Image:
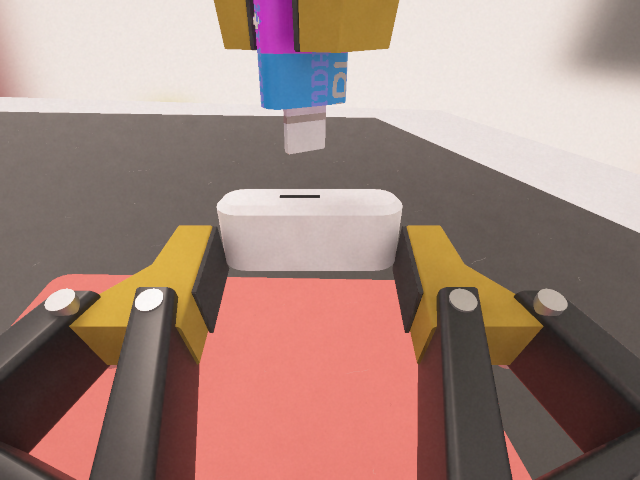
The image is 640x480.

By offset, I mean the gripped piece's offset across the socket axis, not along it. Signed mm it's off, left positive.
-1.5 mm
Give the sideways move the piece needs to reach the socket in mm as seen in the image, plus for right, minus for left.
-1.5 mm
